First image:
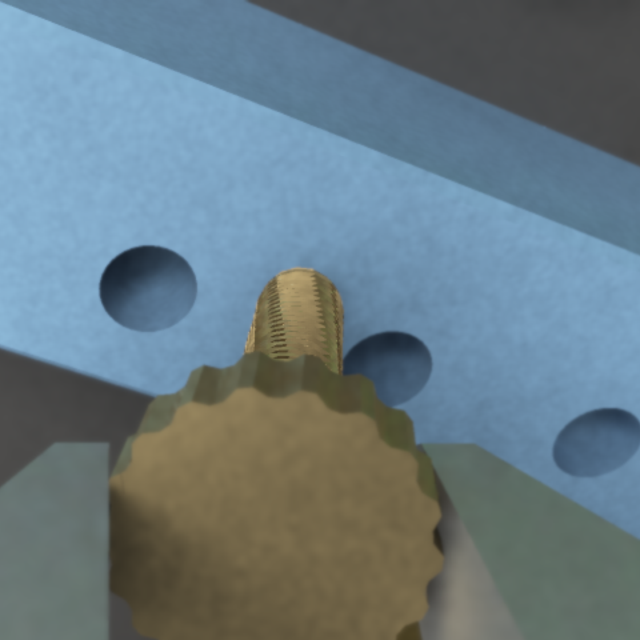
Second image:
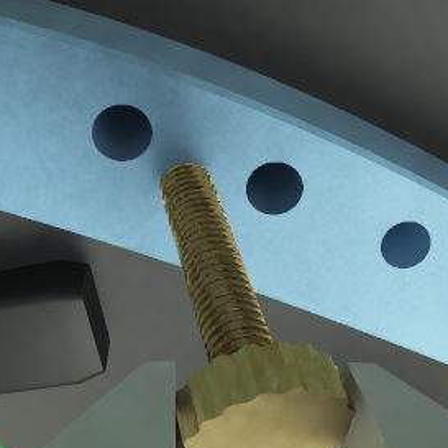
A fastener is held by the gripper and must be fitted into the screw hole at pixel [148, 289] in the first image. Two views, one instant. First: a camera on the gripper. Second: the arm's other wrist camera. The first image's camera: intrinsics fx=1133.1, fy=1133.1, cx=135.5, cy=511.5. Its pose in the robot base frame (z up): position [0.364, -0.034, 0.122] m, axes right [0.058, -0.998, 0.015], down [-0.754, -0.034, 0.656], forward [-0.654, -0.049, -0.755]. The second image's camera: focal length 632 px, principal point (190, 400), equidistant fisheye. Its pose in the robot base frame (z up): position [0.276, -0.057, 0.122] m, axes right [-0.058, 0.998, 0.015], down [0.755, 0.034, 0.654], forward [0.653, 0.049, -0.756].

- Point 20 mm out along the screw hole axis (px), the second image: (294, 247)
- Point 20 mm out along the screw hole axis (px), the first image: (154, 419)
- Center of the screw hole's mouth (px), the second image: (274, 188)
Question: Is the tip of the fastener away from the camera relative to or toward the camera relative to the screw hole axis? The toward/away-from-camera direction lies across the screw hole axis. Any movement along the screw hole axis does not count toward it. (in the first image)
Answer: Away
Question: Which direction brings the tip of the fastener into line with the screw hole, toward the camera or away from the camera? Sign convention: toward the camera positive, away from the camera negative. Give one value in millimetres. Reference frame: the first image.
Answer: 4
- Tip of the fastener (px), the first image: (299, 308)
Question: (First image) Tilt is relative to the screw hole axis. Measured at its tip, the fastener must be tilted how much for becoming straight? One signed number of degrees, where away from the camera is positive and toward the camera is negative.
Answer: -15.6°
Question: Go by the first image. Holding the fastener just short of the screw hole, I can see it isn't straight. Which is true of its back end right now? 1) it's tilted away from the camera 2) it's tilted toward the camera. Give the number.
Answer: 2
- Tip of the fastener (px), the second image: (184, 182)
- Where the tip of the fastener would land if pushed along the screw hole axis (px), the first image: (298, 302)
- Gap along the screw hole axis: 1 mm
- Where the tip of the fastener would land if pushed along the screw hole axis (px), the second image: (184, 179)
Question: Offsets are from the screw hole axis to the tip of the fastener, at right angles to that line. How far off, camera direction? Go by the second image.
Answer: 4 mm too close to the camera.
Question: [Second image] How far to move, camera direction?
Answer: 4 mm away from the camera.
